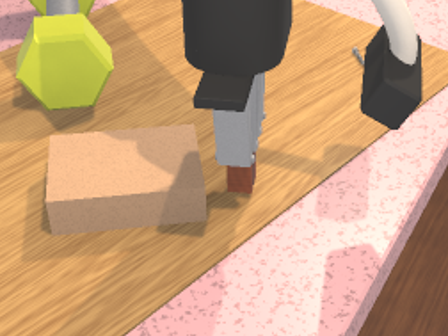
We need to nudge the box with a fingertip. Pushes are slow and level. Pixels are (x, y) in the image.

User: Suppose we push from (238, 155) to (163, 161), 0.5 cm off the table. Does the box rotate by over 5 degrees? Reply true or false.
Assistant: true

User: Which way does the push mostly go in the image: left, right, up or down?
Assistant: left
